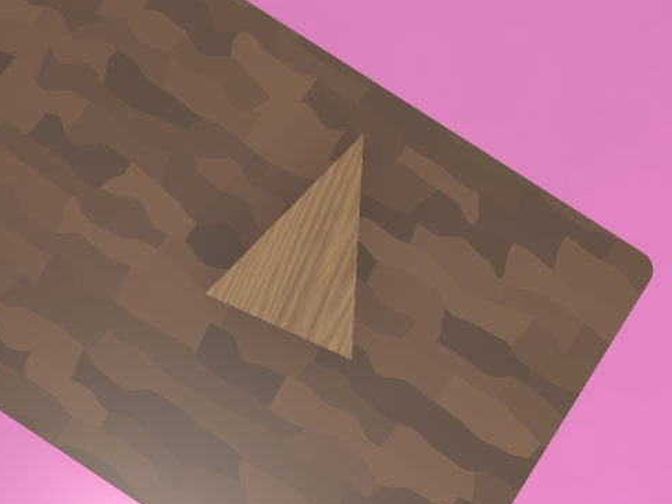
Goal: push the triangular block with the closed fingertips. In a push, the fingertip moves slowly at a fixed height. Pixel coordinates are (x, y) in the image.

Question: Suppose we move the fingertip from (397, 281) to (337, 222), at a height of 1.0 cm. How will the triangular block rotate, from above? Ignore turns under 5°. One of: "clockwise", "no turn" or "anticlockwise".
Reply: anticlockwise
